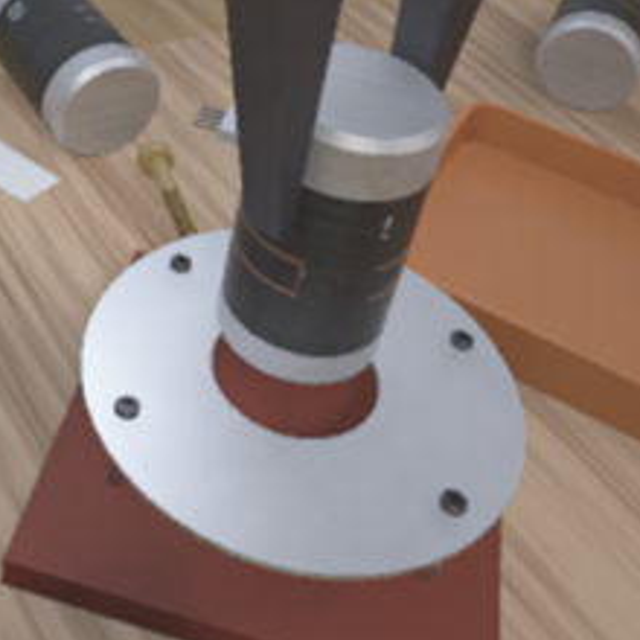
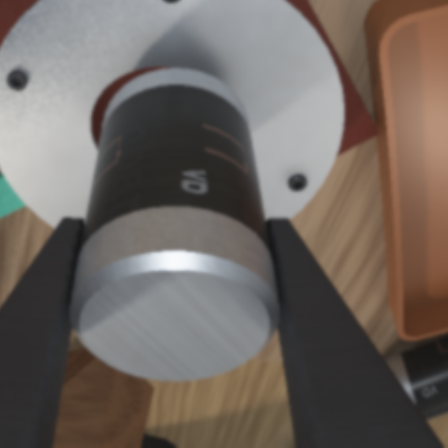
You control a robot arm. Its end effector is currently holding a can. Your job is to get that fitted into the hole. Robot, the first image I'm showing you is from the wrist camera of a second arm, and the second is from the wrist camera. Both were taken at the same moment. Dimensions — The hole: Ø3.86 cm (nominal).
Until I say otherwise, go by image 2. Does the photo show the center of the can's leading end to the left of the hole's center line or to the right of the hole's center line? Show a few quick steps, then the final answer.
Leading end at (176, 127), hole at (160, 129)
Gap along the axis ≈ 7.1 mm
Pushed straight in, it lands at (176, 113)
Its miss has a component of 14.9 px to the right
Scale that way ≈ 3.73 px/mm
Offset = 14.9 / 3.73 = 4.0 mm
Answer: right
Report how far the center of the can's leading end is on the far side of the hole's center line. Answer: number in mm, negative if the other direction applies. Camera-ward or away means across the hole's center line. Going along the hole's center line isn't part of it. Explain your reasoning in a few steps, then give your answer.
Image 2: leading end at (176, 127), hole at (160, 129)
Image 1: leading end at (295, 326), hole at (295, 370)
Let g be the gap along the axis, d the offset away from image 2's camera, and s the offset to the right in image 2
s ≈ 4.0 mm
In image 2 it looks -0.5 mm out along the axis: 0.56 g + 0.83 d - 0.02 s = -0.5
In image 1 it looks 9.4 mm out along the axis: 0.7 g - 0.37 d + 0.61 s = 9.4
Solving: g = 7.1 mm, d = -5.3 mm
Answer: -5.3
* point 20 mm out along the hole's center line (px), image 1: (312, 305)
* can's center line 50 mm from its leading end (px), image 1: (343, 149)
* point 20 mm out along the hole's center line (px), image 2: (158, 174)
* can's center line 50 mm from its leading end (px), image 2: (175, 271)
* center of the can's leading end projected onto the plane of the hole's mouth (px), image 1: (290, 348)
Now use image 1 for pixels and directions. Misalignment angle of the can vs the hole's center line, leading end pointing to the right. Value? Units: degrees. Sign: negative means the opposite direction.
0
